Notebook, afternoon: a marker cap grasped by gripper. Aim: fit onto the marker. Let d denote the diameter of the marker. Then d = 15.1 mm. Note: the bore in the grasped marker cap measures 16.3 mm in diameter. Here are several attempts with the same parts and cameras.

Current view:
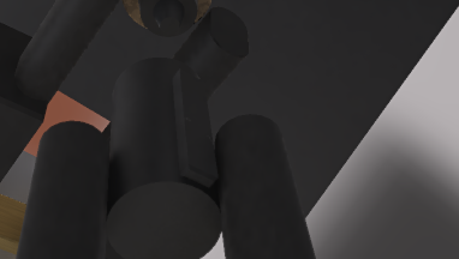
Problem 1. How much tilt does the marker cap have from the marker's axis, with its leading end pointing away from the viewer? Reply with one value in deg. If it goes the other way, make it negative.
-1
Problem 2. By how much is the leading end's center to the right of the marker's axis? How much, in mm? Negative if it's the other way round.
-3.4
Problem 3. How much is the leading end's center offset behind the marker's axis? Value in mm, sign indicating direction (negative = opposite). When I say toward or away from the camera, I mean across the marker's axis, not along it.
1.8

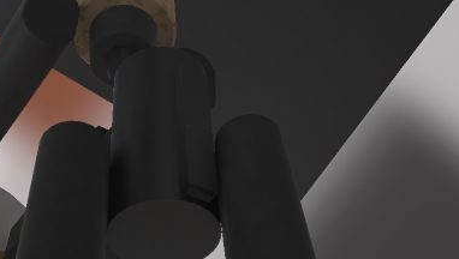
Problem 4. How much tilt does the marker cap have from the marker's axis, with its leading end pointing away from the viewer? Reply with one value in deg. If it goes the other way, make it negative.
-8
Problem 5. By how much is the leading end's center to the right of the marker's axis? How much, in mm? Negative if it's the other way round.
7.7
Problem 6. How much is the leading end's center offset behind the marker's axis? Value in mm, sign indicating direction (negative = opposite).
-0.8
